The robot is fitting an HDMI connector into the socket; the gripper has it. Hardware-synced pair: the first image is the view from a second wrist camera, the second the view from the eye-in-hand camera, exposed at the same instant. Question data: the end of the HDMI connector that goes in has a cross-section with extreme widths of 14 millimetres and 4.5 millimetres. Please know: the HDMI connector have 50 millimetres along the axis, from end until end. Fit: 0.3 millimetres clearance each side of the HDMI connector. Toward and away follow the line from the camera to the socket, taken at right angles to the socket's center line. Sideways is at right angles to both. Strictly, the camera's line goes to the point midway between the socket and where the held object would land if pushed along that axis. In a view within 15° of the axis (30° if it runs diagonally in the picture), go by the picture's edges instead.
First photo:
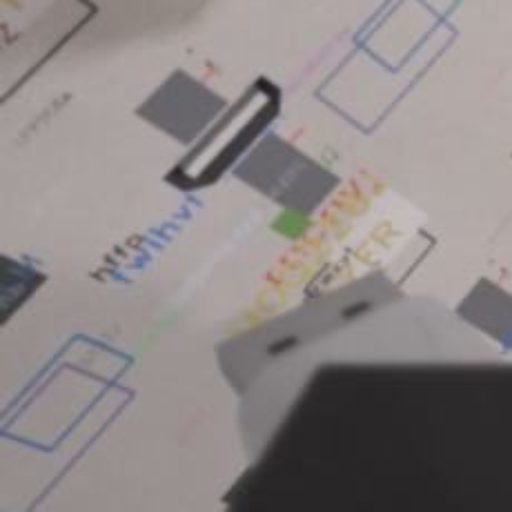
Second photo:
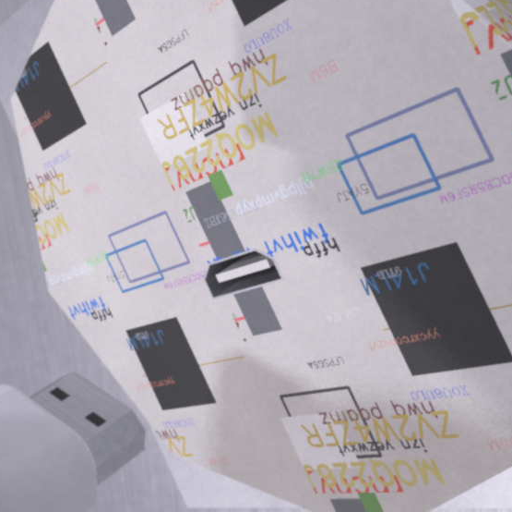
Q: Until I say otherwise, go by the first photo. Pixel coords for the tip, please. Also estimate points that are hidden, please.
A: (303, 325)

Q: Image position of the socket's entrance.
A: (229, 137)

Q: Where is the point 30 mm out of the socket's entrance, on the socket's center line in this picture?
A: (338, 259)

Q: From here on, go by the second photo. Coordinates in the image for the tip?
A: (103, 404)

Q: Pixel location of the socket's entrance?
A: (239, 273)

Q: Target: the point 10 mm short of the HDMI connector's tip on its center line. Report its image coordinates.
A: (40, 447)

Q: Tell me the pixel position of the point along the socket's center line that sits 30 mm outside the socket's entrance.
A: (106, 359)

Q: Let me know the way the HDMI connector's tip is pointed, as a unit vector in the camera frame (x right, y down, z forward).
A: [0.71, -0.29, 0.65]

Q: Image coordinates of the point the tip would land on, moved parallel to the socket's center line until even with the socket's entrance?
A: (271, 285)

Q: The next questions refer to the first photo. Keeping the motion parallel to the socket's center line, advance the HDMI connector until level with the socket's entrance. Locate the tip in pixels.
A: (173, 158)

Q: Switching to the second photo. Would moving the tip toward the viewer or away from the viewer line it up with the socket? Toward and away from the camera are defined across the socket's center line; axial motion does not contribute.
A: Away

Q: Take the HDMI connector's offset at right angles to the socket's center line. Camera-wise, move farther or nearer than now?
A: Farther

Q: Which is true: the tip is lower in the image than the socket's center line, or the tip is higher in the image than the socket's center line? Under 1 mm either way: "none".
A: Lower

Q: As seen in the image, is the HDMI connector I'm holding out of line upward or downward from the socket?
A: downward

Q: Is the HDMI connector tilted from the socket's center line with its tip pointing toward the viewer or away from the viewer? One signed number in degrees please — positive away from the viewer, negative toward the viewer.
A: -2

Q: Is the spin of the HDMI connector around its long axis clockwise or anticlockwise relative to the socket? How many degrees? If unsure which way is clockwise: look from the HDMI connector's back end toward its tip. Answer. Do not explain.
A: Clockwise, 35°

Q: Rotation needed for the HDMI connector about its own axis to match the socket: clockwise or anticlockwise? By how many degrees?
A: Anticlockwise, 35°
